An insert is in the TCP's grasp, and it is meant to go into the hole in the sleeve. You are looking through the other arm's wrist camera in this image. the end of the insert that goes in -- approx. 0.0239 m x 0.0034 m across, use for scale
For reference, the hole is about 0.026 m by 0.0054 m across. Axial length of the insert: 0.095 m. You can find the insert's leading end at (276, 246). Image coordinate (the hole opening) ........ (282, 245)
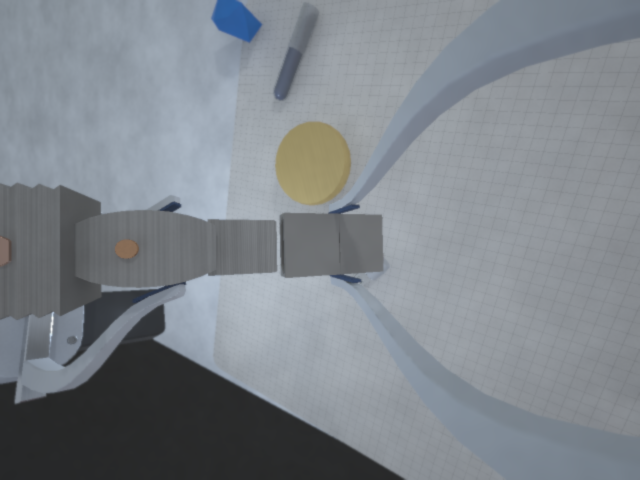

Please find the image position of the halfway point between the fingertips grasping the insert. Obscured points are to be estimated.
(179, 241)
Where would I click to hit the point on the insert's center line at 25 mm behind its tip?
(218, 247)
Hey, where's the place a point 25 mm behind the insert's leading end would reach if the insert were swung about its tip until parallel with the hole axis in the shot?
(218, 247)
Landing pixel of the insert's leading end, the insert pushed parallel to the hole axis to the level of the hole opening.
(282, 246)
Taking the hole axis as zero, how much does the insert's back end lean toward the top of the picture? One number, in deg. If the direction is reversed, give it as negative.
0
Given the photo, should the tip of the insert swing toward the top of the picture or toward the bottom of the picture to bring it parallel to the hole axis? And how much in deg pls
0 degrees
